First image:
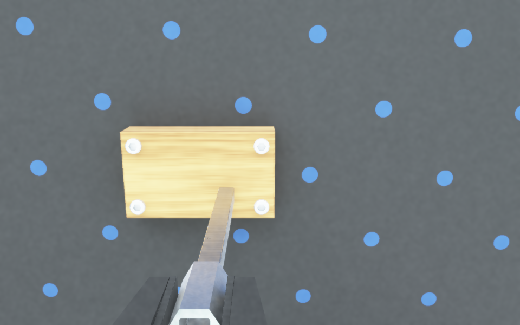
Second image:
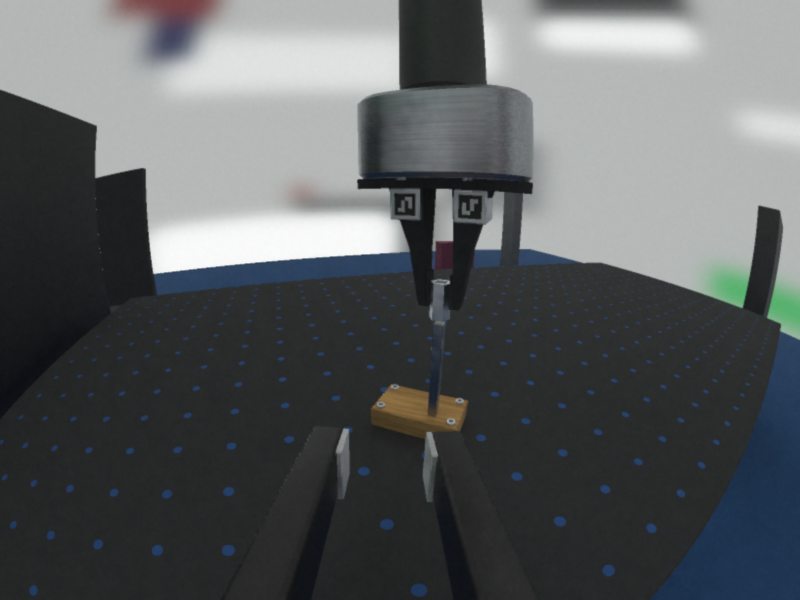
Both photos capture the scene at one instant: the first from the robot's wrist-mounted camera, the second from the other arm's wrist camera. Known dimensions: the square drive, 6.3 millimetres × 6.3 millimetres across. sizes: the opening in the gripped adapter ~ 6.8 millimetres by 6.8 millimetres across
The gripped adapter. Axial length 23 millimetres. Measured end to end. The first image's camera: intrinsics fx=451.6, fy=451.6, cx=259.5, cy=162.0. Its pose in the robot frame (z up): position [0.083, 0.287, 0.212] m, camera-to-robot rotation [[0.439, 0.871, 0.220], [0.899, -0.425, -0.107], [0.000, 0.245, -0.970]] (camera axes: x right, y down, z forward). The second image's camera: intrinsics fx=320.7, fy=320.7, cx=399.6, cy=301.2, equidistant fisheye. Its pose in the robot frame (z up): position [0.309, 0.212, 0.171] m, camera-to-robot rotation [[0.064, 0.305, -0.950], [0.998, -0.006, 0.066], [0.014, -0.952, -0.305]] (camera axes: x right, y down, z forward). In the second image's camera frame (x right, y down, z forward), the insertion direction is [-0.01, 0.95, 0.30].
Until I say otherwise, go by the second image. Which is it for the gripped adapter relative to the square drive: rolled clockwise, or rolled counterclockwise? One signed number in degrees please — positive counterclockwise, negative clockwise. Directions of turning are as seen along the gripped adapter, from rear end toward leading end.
0

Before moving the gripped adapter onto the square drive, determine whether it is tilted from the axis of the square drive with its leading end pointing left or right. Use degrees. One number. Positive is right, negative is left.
0
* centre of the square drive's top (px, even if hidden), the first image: (208, 275)
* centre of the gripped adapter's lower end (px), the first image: (207, 279)
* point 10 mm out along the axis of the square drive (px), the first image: (203, 294)
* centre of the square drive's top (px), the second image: (439, 322)
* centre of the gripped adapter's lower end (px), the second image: (439, 318)
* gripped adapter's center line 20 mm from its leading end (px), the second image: (441, 286)
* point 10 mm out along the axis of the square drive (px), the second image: (440, 306)
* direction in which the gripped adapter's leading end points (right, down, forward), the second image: [-0.01, 0.95, 0.30]
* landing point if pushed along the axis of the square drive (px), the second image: (439, 322)
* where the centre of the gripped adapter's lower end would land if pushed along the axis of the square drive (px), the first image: (208, 275)
